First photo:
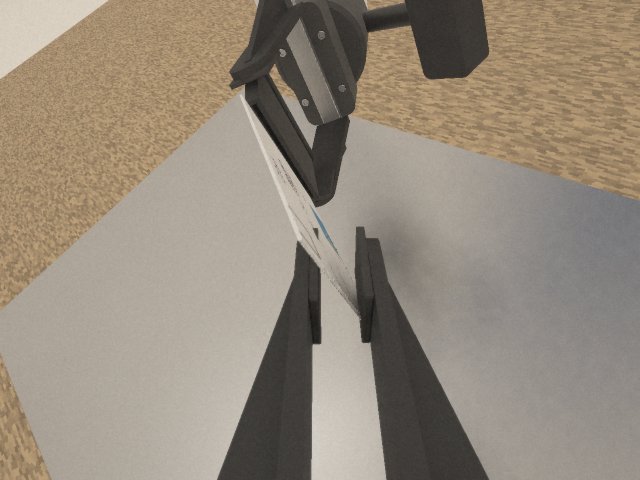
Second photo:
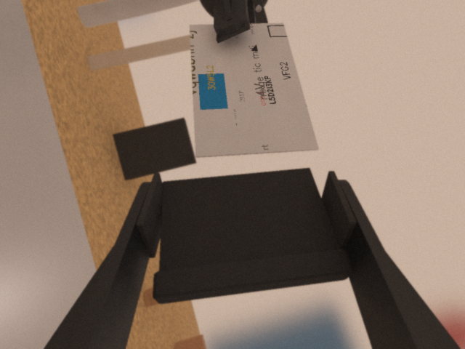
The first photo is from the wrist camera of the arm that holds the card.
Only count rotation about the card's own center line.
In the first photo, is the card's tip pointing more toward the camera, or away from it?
Away
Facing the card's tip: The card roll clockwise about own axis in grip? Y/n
Yes
